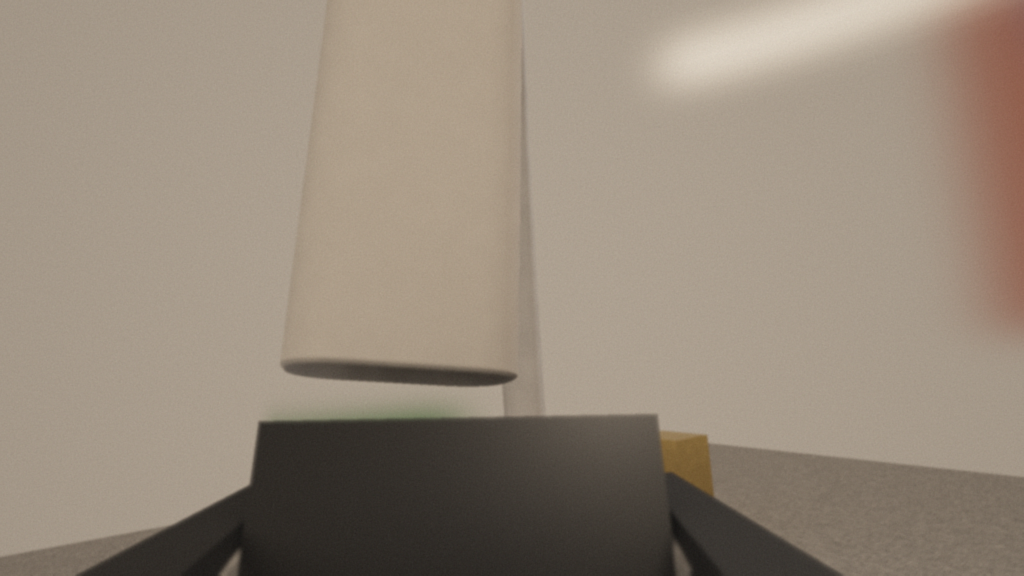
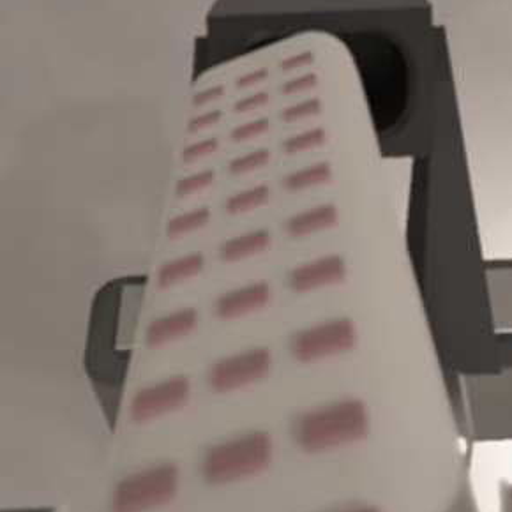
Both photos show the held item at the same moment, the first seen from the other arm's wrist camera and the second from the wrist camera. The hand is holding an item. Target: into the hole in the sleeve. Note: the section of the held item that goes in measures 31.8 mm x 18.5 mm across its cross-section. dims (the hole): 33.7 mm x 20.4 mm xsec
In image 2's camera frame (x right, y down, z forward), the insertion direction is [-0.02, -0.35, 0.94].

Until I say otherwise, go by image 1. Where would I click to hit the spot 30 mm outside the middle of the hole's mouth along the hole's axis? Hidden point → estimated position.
(468, 233)

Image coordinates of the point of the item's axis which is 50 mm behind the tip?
(423, 70)

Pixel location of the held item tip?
(402, 376)

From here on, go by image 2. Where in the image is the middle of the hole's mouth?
(322, 88)

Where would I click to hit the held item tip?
(274, 96)

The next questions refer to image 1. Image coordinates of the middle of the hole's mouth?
(466, 435)

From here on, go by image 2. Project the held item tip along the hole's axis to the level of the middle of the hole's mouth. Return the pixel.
(275, 85)

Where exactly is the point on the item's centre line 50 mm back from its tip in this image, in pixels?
(276, 212)

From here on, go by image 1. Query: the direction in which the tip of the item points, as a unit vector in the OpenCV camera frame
[-0.02, 0.96, -0.28]

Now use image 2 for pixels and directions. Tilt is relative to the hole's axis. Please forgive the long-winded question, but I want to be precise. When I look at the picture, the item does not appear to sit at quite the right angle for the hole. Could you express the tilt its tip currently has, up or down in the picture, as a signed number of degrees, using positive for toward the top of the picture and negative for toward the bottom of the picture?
+5°

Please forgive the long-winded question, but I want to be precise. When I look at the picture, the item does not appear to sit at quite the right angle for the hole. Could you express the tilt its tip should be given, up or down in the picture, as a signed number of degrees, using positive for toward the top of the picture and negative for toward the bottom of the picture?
-5°

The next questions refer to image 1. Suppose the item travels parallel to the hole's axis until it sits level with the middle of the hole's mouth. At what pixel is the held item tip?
(399, 437)

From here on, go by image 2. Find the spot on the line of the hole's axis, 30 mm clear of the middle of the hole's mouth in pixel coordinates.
(324, 129)

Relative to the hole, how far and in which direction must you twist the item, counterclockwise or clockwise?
Twist it 19° clockwise.

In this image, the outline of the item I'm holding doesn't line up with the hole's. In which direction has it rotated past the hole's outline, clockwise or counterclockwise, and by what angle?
Counterclockwise, 19°.
